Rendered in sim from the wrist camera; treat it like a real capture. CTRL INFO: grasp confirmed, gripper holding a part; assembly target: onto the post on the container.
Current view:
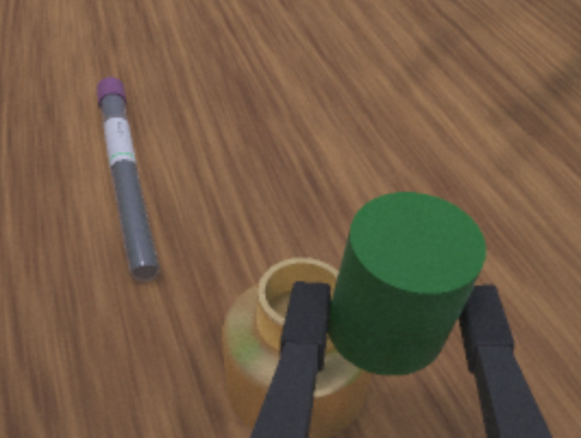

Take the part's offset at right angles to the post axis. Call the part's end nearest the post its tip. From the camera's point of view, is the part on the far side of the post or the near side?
The near side
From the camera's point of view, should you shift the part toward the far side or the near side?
The far side
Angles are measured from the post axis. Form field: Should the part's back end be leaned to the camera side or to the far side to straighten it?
The back end should be leaned 2° to the camera side.
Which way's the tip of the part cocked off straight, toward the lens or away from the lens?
Toward
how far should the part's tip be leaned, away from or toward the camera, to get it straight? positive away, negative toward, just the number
+2°
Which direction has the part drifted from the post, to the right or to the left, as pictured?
It has drifted to the right.
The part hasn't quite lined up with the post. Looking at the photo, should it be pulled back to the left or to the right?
It should be pulled back to the left.
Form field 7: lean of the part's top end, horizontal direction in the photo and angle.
Right, 4°
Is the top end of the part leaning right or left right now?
Right
